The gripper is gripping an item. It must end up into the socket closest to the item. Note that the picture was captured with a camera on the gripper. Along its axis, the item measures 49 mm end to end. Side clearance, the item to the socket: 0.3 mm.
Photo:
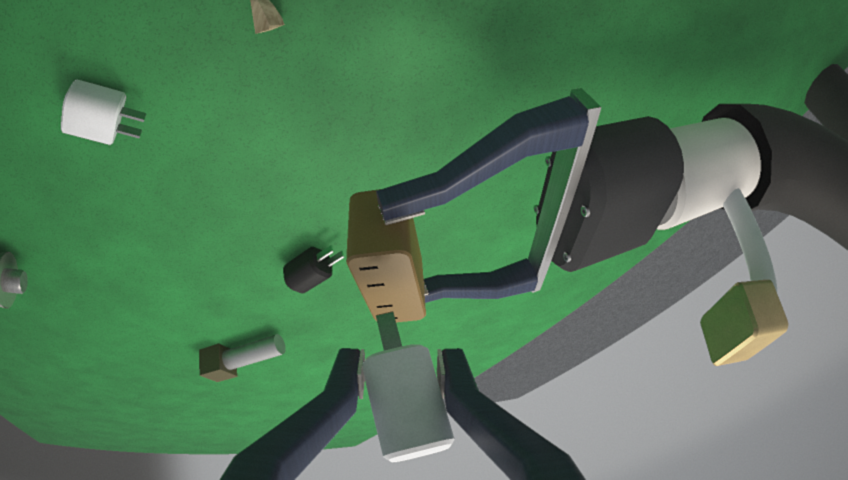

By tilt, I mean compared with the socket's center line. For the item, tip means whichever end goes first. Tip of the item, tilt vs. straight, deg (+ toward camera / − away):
2°
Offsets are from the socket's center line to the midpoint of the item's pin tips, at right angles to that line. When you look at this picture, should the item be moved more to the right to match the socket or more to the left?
left
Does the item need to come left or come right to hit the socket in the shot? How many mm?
Left, 4.8 mm
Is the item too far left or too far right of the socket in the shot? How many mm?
Right, 4.8 mm
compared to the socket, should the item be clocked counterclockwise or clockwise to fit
counterclockwise
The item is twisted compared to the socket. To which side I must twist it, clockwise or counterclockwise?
Counterclockwise
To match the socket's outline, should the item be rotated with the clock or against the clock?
against
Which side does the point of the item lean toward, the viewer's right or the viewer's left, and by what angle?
The viewer's left, 11°
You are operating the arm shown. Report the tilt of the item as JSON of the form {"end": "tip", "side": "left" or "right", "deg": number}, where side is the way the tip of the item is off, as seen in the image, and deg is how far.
{"end": "tip", "side": "left", "deg": 11}
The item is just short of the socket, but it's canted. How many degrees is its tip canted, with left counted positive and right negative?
+11°
